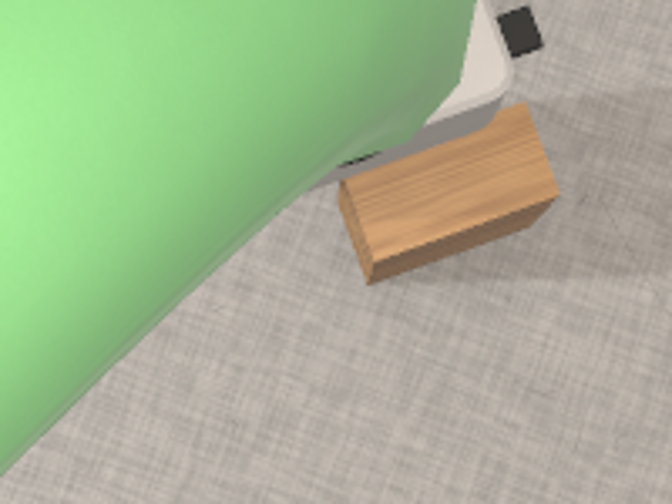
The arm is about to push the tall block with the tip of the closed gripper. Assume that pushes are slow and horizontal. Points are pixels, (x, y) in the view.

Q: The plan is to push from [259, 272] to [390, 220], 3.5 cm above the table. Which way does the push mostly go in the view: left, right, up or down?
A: right

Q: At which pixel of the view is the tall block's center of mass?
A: [441, 199]

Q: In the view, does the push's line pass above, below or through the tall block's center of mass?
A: Through it

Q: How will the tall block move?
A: It slides along with almost no turn.
